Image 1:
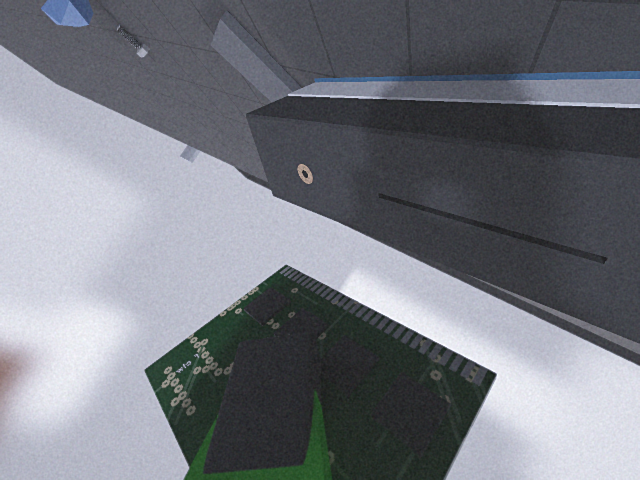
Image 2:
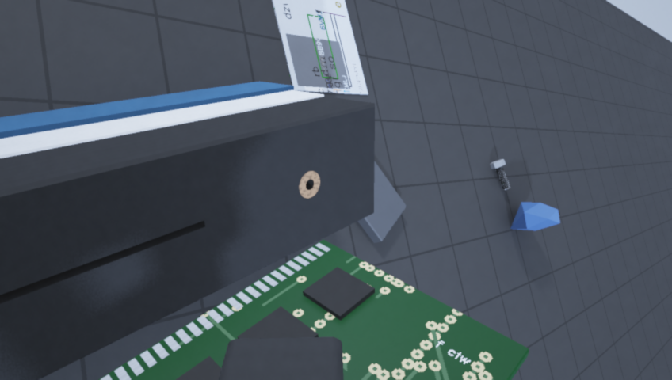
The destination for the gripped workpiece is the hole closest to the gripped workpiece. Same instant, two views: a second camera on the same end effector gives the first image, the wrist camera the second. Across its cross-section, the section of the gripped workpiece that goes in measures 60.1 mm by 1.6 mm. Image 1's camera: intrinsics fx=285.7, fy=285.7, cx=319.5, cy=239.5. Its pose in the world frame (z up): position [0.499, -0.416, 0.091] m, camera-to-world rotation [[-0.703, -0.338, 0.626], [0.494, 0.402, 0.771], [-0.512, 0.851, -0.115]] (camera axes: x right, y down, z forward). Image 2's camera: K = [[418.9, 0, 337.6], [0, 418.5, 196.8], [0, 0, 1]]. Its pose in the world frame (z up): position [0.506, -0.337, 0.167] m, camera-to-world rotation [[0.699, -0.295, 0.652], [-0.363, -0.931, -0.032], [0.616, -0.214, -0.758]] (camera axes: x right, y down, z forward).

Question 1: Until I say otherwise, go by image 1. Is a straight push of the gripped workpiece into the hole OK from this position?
No. Tilt the gripped workpiece's rear end 3 degrees away from the viewer, pivoting on its leading end. Turn it 6 degrees clockwise, as seen from its rear end. Move the gripped workpiece 6 mm to the right and 6 mm toward the viewer. Then push it straight in.

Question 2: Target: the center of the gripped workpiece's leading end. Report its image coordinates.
(361, 304)

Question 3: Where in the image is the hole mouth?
(466, 220)

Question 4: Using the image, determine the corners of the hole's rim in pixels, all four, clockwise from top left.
(380, 193), (604, 256), (600, 263), (380, 198)

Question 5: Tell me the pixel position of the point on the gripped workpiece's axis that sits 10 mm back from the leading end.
(334, 332)

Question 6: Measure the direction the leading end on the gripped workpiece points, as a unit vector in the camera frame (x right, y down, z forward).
[0.69, -0.52, 0.50]

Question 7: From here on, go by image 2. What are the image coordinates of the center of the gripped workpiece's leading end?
(199, 319)

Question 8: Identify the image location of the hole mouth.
(84, 268)

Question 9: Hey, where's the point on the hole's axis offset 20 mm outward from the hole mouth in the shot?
(117, 305)

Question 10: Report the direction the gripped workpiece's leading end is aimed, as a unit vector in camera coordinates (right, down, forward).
[-0.71, -0.30, 0.63]

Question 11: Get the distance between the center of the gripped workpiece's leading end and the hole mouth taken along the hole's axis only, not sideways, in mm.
39

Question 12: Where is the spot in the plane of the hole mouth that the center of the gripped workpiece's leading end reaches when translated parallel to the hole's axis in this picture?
(116, 245)

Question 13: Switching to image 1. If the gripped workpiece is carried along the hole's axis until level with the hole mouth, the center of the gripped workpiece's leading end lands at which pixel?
(439, 220)
